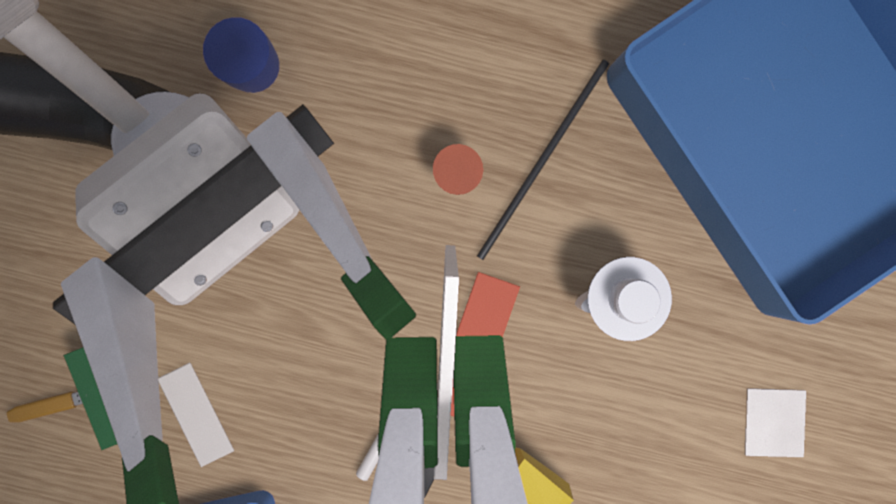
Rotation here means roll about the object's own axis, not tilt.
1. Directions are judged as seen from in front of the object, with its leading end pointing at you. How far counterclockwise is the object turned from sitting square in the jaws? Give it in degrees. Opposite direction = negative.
+4.3
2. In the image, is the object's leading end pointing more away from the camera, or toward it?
away
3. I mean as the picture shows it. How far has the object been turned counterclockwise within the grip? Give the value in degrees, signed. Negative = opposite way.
-4.3
